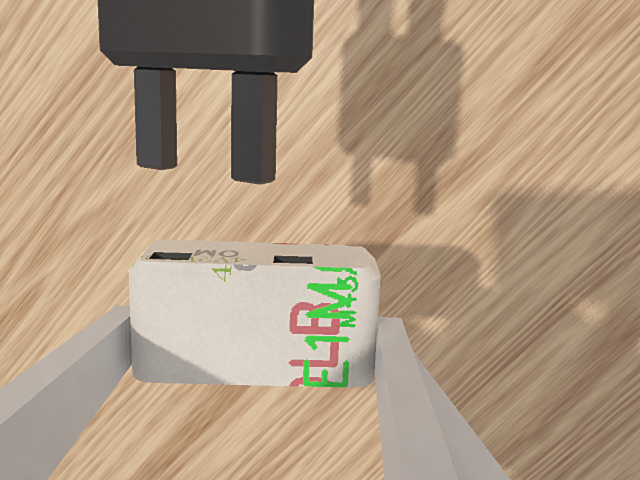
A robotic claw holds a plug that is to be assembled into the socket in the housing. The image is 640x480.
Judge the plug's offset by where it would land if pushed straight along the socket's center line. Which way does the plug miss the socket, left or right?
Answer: left
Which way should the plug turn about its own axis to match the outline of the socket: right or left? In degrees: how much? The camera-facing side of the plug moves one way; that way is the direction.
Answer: 33° right
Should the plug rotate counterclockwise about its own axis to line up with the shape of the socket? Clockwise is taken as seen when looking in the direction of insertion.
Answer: Yes
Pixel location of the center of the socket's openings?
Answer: [232, 257]
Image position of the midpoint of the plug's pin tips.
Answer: [202, 174]
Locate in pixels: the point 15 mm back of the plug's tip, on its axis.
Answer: [202, 87]
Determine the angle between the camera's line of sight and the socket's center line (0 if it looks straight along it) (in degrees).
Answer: 74
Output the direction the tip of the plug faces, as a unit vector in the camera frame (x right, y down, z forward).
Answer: [-0.04, 0.97, 0.25]
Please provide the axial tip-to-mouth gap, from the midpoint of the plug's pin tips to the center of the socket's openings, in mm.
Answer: 14.9
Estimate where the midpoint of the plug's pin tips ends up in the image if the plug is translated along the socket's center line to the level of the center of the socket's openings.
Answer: [203, 256]
